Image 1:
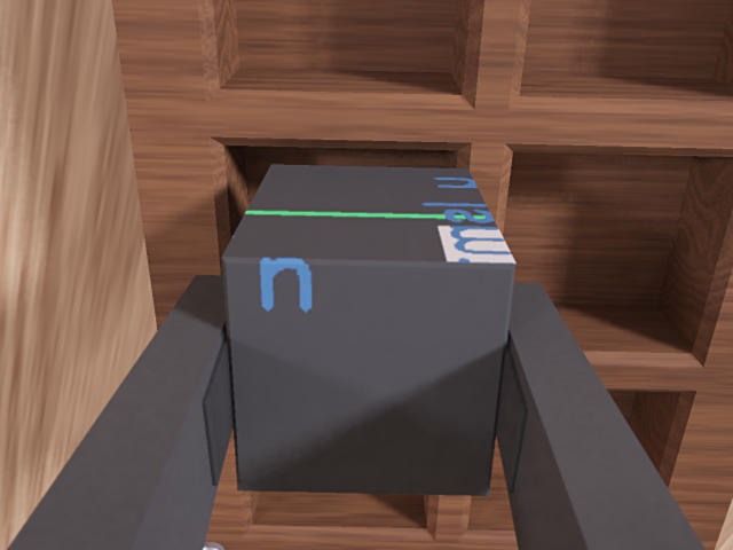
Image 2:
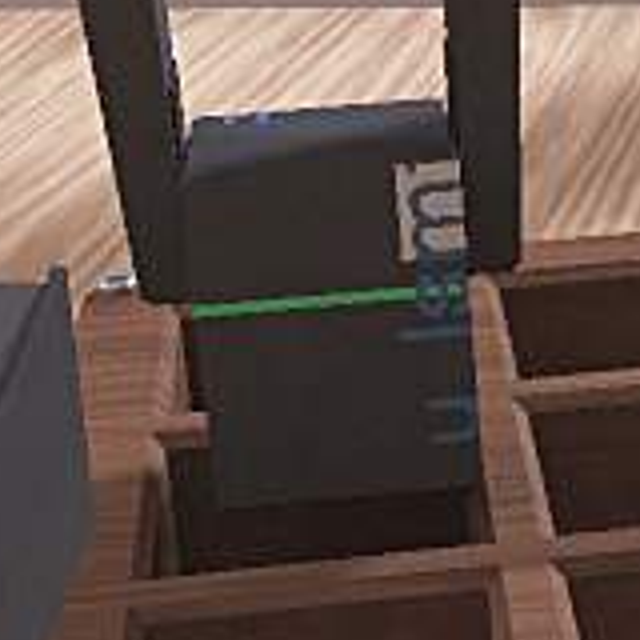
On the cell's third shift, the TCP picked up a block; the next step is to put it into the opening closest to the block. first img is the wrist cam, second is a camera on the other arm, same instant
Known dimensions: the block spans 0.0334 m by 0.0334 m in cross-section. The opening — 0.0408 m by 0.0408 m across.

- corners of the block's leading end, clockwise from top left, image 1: (274, 166), (464, 170), (451, 338), (280, 334)
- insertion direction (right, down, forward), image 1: [0.01, -0.46, 0.89]
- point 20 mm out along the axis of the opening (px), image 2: (297, 344)
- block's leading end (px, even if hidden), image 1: (367, 256)
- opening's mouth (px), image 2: (313, 484)
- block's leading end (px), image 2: (349, 453)
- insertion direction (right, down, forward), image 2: [0.05, 0.93, 0.36]
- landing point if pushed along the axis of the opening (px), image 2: (351, 474)
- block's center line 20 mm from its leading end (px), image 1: (367, 305)

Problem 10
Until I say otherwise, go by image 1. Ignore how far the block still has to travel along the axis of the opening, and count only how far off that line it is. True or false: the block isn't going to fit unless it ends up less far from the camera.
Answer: False
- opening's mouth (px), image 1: (339, 258)

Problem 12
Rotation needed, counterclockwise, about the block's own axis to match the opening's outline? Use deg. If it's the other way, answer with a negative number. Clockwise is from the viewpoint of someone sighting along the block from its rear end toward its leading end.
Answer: 0

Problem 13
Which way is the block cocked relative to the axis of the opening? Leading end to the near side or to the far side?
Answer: far side

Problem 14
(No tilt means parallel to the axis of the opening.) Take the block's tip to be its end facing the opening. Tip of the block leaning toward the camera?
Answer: No
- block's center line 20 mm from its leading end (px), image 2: (335, 309)
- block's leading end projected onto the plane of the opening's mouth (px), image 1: (367, 249)
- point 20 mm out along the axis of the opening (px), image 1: (334, 312)
